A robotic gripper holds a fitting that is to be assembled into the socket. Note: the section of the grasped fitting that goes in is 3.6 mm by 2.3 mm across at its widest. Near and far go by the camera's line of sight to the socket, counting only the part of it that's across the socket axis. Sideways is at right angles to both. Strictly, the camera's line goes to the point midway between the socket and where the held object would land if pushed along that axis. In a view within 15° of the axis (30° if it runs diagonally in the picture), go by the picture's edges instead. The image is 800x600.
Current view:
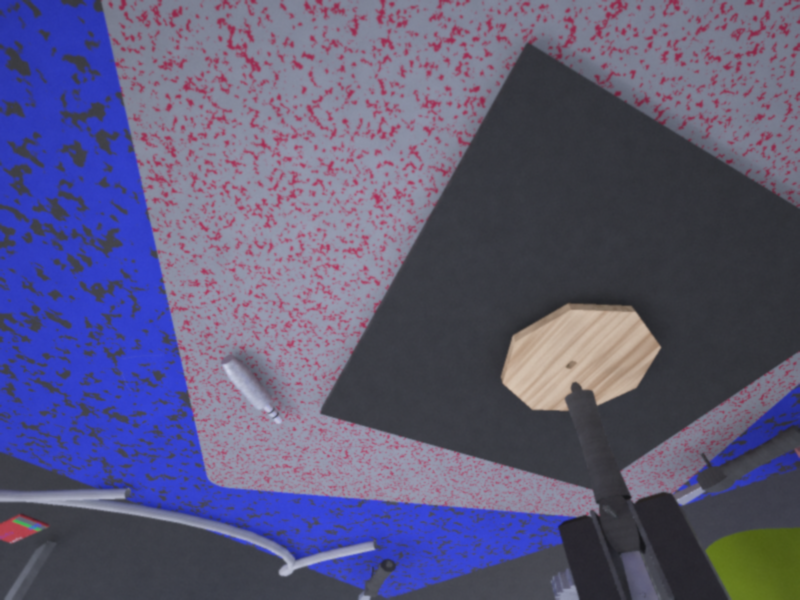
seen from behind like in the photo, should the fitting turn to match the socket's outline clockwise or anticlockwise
anticlockwise
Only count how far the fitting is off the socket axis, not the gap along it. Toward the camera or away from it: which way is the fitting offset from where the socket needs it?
Away
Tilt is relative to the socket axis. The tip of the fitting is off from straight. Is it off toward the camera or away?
toward
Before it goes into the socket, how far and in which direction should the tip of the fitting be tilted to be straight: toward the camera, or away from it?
5.5° away from the camera
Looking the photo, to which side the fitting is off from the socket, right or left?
Left
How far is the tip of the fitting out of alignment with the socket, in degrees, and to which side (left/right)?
4.6 degrees, right
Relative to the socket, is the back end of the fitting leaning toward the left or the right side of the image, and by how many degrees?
Toward the left side, 4.6 degrees
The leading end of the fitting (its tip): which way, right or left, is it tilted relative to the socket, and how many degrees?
Right, 4.6°
